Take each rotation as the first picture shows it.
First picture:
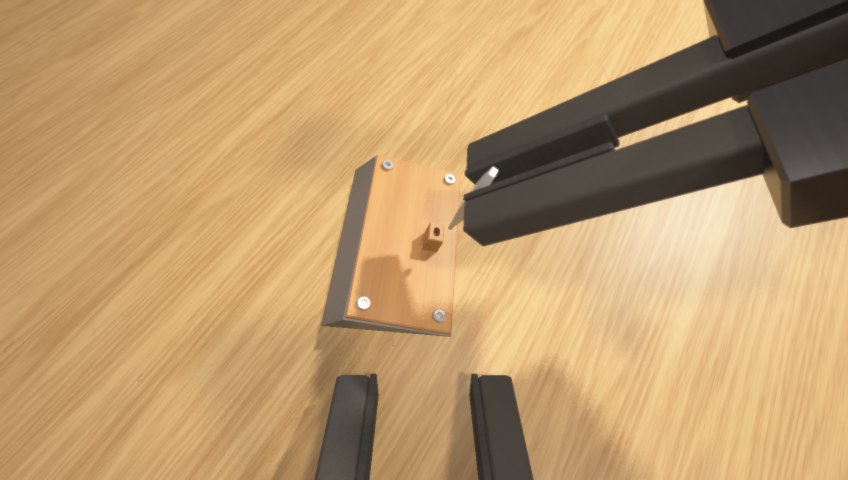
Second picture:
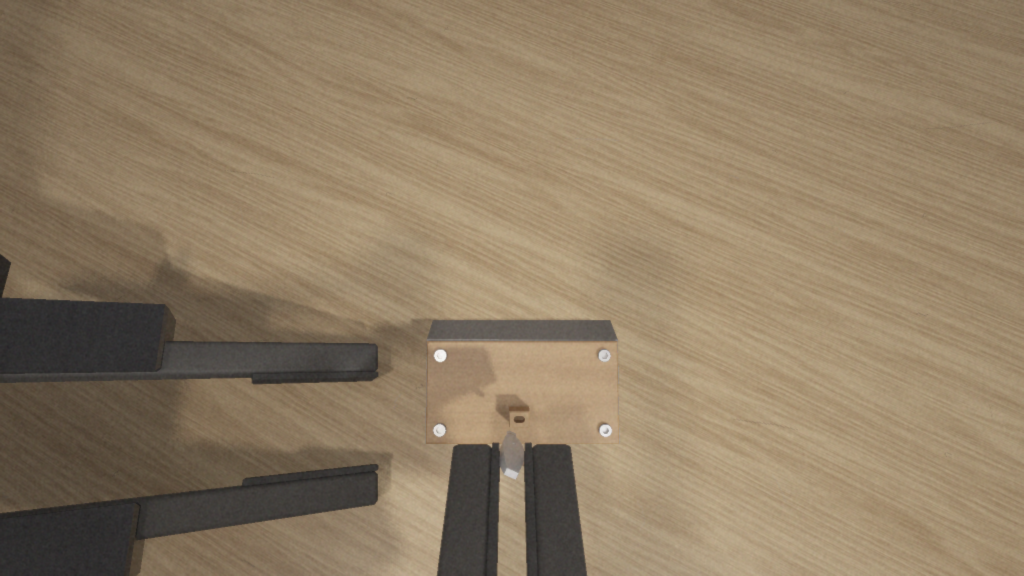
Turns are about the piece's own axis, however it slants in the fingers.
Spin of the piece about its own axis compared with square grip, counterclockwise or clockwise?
Clockwise

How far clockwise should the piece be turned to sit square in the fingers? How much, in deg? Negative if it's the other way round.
-24
